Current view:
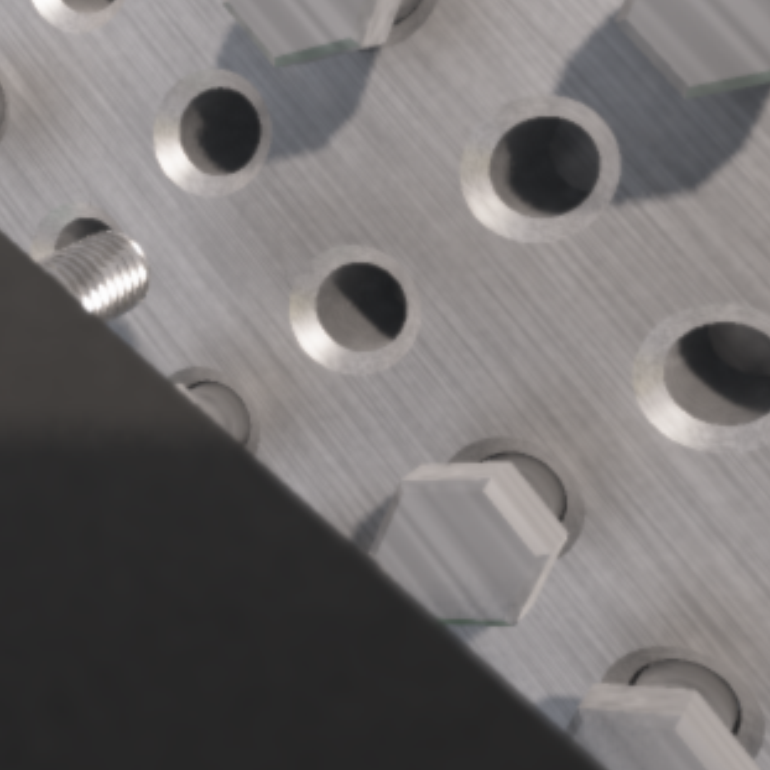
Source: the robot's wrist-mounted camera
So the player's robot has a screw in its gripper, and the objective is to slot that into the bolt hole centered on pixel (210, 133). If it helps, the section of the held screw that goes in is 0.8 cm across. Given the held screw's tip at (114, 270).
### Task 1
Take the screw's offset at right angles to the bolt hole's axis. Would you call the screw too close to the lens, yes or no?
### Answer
No

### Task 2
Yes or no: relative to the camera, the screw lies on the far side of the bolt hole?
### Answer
Yes

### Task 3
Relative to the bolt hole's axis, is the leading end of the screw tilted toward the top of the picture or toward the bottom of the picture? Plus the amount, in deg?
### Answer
up, 6°

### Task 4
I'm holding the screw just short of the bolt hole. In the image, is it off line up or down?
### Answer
down
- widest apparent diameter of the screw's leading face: 83 px
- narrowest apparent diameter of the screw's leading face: 69 px
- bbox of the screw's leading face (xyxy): [79, 230, 151, 310]
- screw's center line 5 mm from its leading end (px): (84, 286)
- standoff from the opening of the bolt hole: 16 mm
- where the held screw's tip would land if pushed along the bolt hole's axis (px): (197, 245)
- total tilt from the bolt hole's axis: 7°
